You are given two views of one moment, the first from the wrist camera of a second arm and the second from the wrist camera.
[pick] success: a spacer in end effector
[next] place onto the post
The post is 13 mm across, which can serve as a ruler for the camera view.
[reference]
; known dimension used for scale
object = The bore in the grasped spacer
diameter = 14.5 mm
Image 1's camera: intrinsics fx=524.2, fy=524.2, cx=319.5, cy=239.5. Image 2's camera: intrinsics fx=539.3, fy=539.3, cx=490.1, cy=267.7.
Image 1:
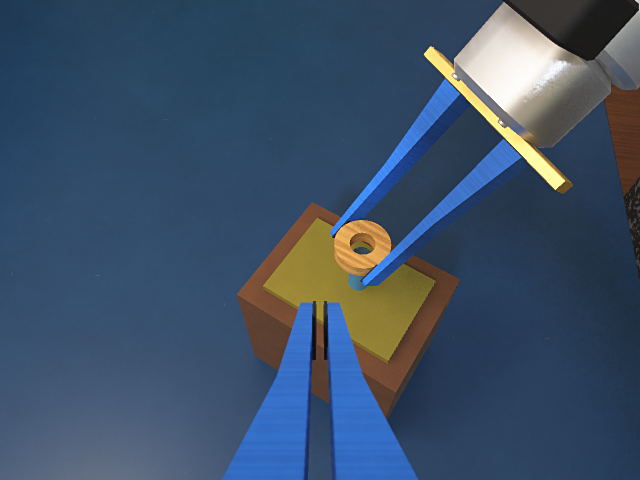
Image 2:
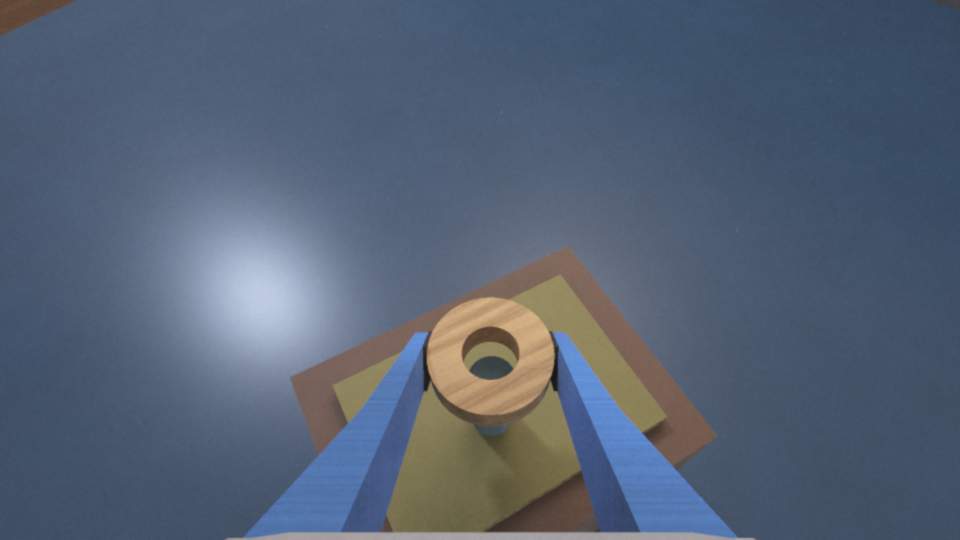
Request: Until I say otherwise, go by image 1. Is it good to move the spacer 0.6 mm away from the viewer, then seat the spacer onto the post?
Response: Yes. It's already straight, so go ahead.
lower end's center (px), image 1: [361, 251]
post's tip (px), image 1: [361, 255]
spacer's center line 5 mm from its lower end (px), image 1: [362, 247]
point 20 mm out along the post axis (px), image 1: [364, 236]
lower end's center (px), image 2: [490, 366]
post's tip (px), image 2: [491, 376]
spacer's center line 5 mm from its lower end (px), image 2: [490, 359]
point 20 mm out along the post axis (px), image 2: [491, 343]
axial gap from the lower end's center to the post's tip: 4.7 mm
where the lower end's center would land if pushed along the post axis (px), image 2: [490, 374]
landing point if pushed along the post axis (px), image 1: [361, 256]

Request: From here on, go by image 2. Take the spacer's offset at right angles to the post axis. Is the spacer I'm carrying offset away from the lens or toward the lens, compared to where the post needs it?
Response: It's offset away from the lens.
